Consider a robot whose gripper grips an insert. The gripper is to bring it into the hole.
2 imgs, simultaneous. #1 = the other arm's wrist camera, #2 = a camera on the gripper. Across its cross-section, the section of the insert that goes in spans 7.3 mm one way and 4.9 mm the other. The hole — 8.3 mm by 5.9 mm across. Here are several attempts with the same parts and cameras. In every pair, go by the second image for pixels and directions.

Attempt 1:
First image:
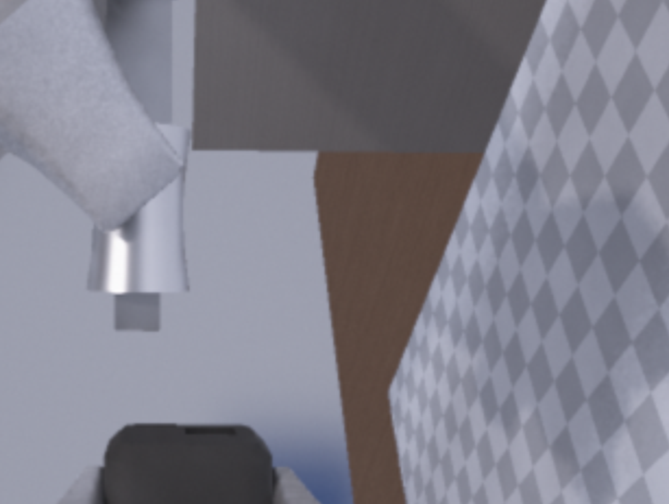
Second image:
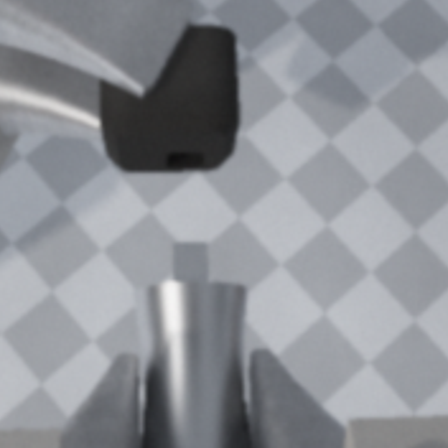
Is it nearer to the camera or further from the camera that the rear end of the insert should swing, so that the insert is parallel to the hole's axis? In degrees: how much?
further, 0.2°
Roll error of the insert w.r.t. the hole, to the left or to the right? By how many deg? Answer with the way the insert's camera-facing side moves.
0.0°
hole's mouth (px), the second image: (184, 160)
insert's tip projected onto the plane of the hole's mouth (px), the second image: (185, 137)
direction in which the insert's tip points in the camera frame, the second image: [-0.03, -0.96, 0.28]
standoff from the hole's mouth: 16.5 mm

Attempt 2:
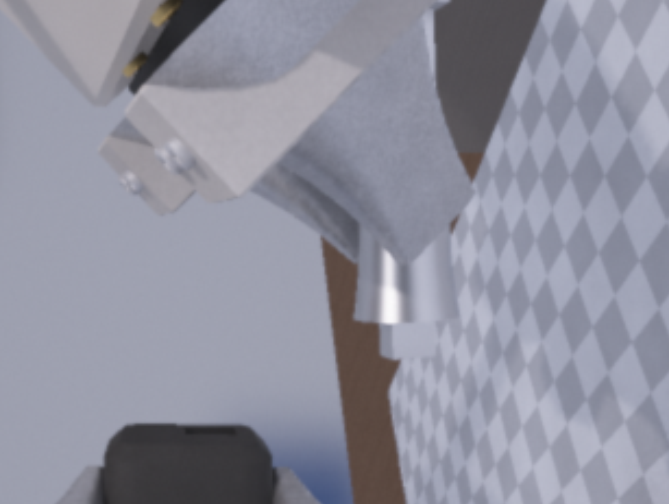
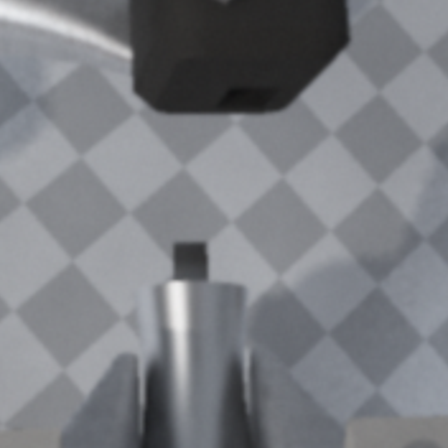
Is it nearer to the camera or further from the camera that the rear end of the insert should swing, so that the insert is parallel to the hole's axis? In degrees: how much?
further, 4.1°
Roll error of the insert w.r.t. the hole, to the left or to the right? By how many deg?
left, 9.0°
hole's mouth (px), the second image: (247, 97)
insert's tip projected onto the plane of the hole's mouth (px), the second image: (184, 160)
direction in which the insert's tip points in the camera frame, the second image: [-0.03, -0.96, 0.28]
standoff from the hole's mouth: 12.8 mm

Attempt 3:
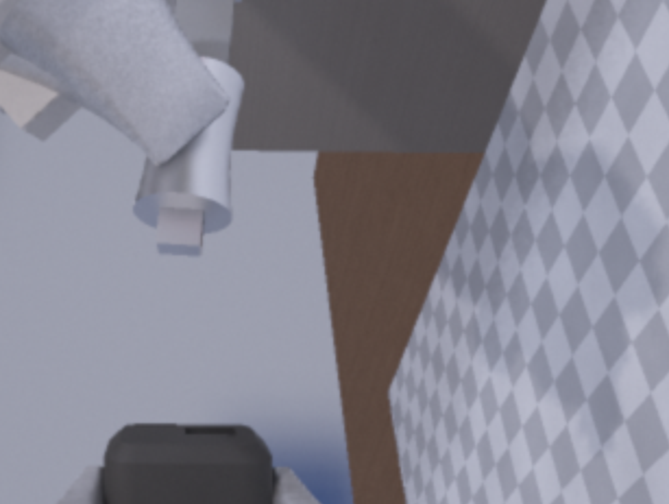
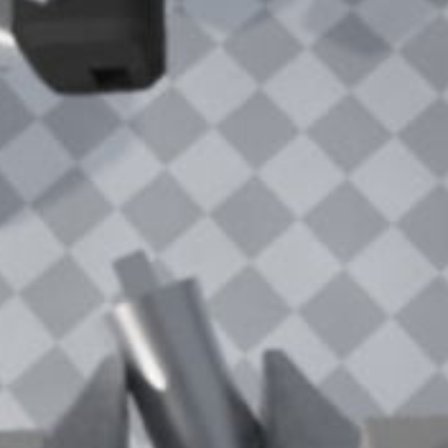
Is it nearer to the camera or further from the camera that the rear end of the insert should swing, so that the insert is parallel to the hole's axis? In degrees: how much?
nearer, 2.5°
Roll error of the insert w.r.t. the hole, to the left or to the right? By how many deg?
right, 6.2°
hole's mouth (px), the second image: (112, 77)
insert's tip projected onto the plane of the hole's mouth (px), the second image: (124, 63)
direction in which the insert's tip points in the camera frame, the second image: [-0.40, -0.90, 0.19]
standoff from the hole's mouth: 29.6 mm
